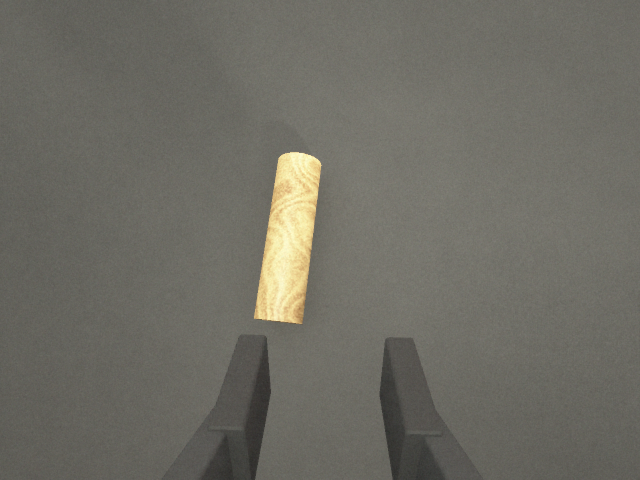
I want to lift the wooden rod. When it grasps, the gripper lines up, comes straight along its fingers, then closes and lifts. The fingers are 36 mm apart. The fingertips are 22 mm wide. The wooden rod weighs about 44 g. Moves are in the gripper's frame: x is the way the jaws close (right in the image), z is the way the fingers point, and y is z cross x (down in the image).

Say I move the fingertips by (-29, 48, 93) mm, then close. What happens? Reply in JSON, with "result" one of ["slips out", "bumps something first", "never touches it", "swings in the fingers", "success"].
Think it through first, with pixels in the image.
Open fingertips: (250, 310) and (308, 311)
Their height above the table: 14 mm
Way in: clear.
The fingers overlap it by 16 mm from their tips.
Width at the pads: 29 mm
Once gripped, the pads press on it about 5° from head-on.
Weight: about 44 g
Center of mass: (289, 237)
The pads can hold that.
Answer: {"result": "success"}
